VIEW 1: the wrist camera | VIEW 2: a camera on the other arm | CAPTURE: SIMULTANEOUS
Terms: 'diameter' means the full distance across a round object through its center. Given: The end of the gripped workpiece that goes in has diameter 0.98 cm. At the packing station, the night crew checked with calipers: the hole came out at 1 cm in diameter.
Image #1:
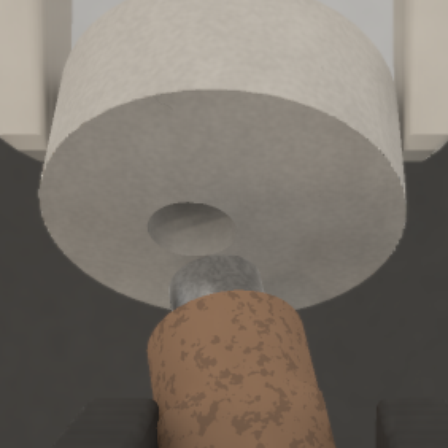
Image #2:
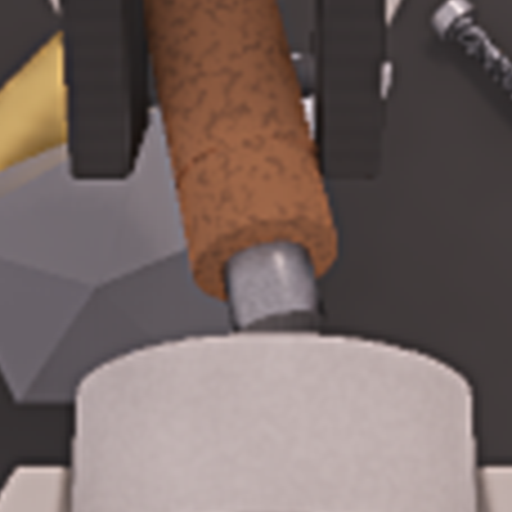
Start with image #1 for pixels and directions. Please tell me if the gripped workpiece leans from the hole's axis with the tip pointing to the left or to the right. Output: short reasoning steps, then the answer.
Tip at (214,280)
10 mm back along its center line: (229,362)
If it were straight, that would be at (209,364)
The difference has a component of 20.5 px to the right
At about 10.07 px/mm, that's 20.5 / 10.07 = 2.0 mm
Its tail end leans asin(2.0 / 10) = 12° that way, so its tip points to the left
=> left
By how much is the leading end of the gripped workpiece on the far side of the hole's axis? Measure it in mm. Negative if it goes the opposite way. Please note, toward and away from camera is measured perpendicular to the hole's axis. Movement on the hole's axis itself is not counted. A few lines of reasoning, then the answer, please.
Image #1: tip at (214,280), hole at (192,230)
Image #2: tip at (281,329), hole at (310,409)
Let g be the gap along the axis, d the offset away from image #1's camera, and s the offset to the right in image #1
s ≈ 2.8 mm
In image #1 it looks 5.1 mm out along the axis: 0.8 g + 0.6 d - 0.01 s = 5.1
In image #2 it looks 8.3 mm out along the axis: 0.95 g - 0.3 d - 0.03 s = 8.3
Solving: g = 8.1 mm, d = -2.3 mm
=> -2.3
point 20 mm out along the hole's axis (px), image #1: (179,389)
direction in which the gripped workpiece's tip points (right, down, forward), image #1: [-0.20, -0.81, 0.55]
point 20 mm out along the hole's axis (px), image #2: (308,235)
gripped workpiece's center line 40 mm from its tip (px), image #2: (211,28)
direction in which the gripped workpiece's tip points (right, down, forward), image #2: [0.20, 0.93, -0.30]
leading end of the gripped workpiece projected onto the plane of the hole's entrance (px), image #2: (281,403)
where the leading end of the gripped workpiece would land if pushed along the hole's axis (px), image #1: (217,219)
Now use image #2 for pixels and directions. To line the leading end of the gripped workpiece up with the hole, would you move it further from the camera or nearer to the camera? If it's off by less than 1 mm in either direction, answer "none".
further
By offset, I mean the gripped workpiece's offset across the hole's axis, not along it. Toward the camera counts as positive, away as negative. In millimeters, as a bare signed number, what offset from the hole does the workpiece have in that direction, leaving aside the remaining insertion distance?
1.9
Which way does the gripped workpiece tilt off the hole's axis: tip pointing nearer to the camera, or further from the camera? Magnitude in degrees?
nearer, 1°
